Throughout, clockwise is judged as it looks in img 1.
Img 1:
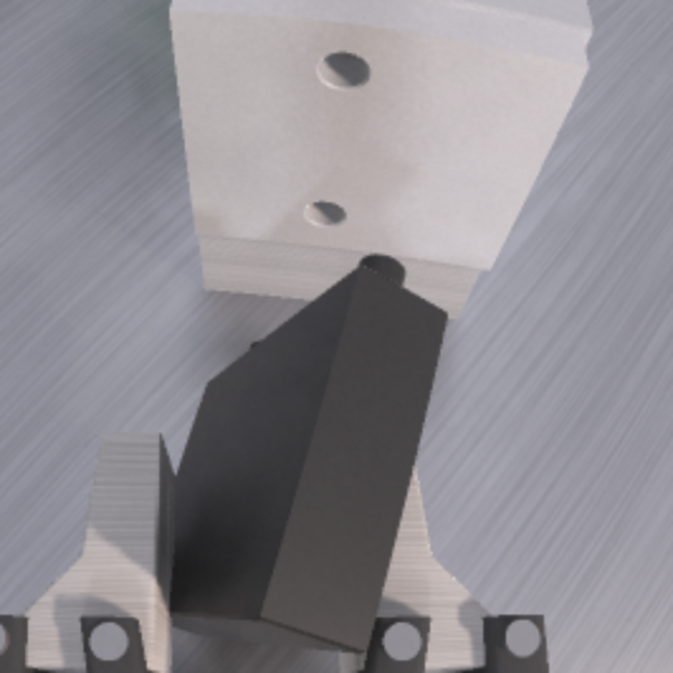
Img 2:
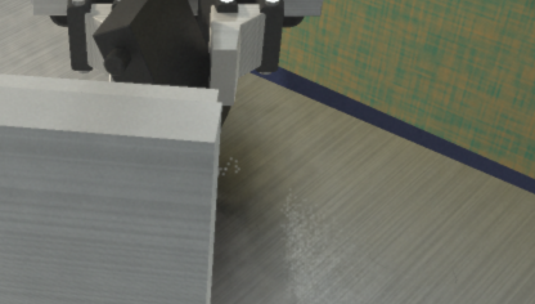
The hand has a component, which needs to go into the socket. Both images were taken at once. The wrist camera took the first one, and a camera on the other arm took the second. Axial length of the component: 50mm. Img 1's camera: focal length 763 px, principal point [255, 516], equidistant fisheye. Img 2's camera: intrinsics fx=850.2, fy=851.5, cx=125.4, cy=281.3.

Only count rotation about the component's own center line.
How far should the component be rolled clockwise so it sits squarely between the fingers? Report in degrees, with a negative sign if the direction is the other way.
-24.1
